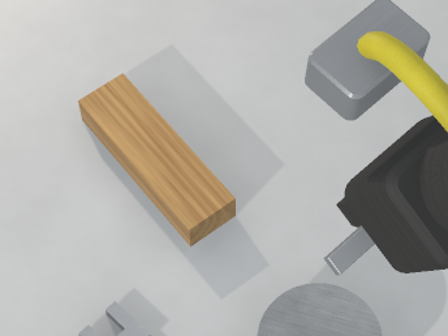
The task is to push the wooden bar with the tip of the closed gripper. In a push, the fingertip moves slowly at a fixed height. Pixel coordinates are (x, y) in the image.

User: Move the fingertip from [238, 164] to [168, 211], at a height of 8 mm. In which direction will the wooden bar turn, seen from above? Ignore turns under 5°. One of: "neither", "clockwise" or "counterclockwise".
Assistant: clockwise
